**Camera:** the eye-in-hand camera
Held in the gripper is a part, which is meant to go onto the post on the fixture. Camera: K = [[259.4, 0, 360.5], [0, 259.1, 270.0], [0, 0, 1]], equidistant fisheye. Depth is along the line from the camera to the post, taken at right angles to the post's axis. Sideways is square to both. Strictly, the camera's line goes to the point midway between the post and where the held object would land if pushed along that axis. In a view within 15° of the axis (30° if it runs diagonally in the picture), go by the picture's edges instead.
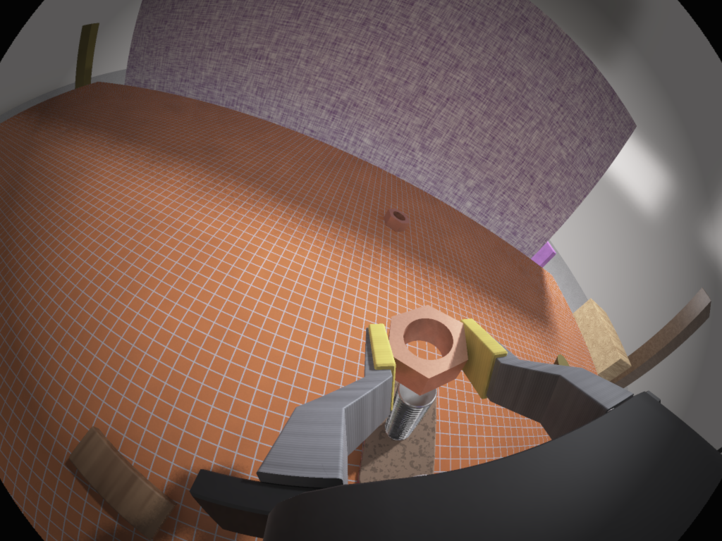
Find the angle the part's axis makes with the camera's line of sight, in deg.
33°

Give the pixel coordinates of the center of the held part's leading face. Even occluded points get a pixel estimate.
[420, 359]

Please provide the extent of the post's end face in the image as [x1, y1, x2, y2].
[399, 372, 436, 406]

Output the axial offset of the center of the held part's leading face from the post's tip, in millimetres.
11.0 mm

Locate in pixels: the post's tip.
[417, 389]

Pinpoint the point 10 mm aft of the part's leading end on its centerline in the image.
[426, 344]

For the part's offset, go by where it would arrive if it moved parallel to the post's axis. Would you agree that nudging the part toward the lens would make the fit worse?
No

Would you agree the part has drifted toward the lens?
No

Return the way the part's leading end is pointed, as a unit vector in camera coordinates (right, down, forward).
[-0.01, 0.77, 0.64]
